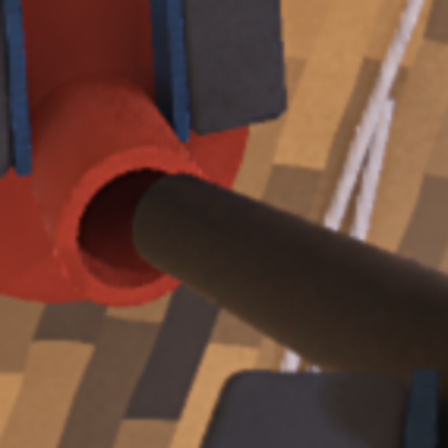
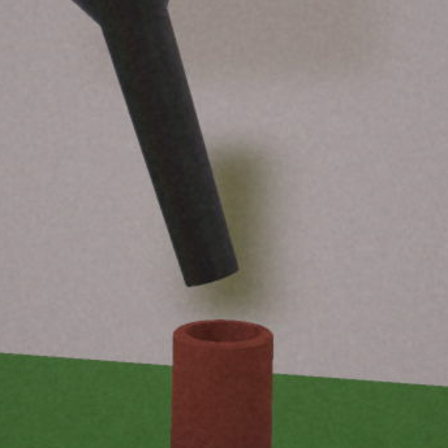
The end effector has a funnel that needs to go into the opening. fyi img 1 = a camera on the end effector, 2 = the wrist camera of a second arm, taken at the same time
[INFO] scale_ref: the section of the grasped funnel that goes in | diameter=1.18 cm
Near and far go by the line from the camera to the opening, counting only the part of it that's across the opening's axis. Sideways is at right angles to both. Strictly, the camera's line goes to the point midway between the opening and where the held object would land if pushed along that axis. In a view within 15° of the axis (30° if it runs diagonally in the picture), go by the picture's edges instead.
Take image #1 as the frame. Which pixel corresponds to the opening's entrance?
[137, 227]
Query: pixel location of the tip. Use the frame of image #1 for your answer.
[172, 218]
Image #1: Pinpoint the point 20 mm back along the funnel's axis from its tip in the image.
[279, 272]
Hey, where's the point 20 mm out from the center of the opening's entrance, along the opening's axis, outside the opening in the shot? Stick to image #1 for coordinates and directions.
[175, 299]
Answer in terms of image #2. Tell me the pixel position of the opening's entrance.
[223, 331]
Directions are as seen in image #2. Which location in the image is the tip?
[212, 276]
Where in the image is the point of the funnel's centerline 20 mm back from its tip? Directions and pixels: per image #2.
[178, 163]
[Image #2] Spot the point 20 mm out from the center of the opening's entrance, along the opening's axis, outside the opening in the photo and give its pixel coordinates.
[225, 217]
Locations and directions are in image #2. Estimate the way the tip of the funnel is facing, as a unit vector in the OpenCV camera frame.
[0.29, 0.96, -0.03]
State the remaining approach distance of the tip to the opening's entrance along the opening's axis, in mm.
10 mm
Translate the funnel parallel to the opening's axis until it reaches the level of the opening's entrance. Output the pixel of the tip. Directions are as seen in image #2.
[211, 337]
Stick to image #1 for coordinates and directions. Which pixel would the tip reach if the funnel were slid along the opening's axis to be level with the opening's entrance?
[153, 187]
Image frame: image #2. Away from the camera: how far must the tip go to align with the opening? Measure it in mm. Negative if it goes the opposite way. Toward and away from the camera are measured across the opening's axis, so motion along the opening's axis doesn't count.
4
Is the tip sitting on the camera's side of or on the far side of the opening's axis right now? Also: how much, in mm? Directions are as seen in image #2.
4 mm to the camera's side
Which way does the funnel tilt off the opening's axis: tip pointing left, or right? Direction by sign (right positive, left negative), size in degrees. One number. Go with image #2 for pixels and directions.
18
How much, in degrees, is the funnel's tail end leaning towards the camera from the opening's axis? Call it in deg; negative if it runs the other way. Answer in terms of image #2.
1
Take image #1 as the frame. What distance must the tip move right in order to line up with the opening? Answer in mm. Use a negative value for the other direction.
-4
